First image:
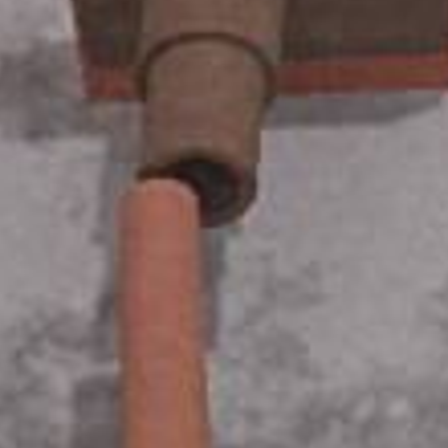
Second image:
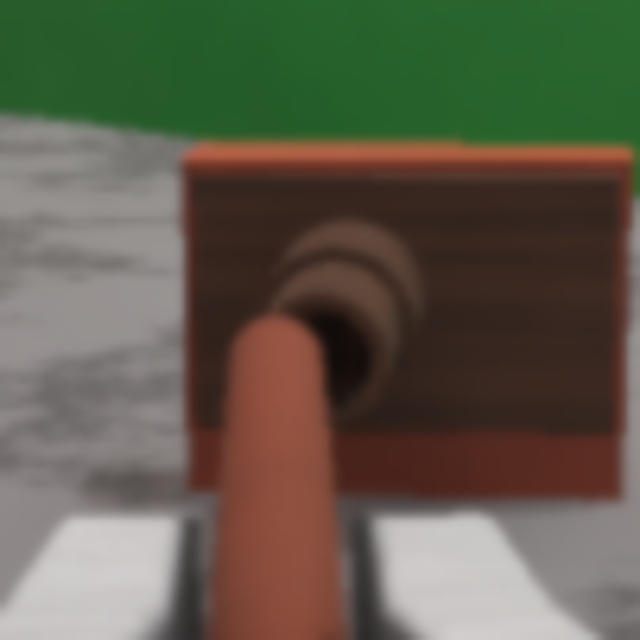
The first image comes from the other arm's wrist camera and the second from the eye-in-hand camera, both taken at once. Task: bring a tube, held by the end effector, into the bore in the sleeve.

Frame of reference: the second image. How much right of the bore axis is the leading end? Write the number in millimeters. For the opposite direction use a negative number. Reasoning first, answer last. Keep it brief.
Leading end at [275, 362], bore at [320, 361]
Gap along the axis ≈ 3.5 mm
Pushed straight in, it lands at [278, 357]
Its miss has a component of 41.9 px left
Scale that way ≈ 8.23 px/mm
Offset = 41.9 / 8.23 = 5.1 mm
Final answer: -5.1
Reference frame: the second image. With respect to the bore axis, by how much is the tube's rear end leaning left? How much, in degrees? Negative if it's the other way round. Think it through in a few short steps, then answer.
Leading end at [275, 362]
50 mm back along its center line: [276, 459]
If it were straight, that would be at [224, 460]
The difference has a component of 51.6 px right
At about 9.9 px/mm, that's 51.6 / 9.9 = 5.2 mm
Its rear end leans asin(5.2 / 50) = 6° that way, so its leading end points left
Final answer: -6
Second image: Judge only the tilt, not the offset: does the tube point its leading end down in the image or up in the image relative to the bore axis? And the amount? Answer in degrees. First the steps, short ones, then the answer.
Leading end at [275, 362]
50 mm back along its center line: [276, 459]
If it were straight, that would be at [224, 460]
The difference has a component of 2.4 px up in the image
At about 9.78 px/mm, that's 2.4 / 9.78 = 0.2 mm
Its rear end leans asin(0.2 / 50) = 0° that way
Final answer: 0°
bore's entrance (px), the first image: [196, 189]
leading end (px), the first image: [157, 207]
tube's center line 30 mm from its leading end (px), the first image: [163, 375]
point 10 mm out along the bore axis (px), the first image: [191, 243]
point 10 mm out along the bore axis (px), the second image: [312, 378]
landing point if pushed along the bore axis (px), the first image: [159, 189]
